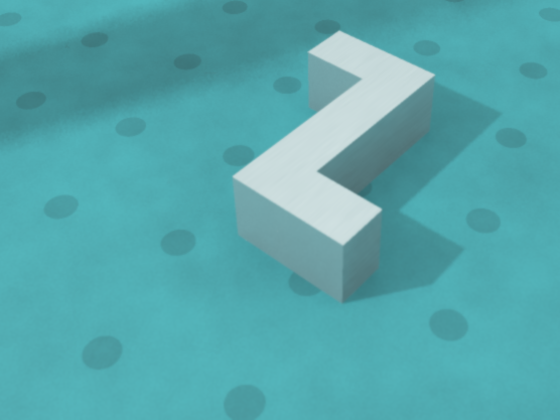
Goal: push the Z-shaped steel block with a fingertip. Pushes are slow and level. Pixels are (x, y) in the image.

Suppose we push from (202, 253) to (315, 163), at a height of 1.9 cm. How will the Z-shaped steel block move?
It slides along with almost no turn.
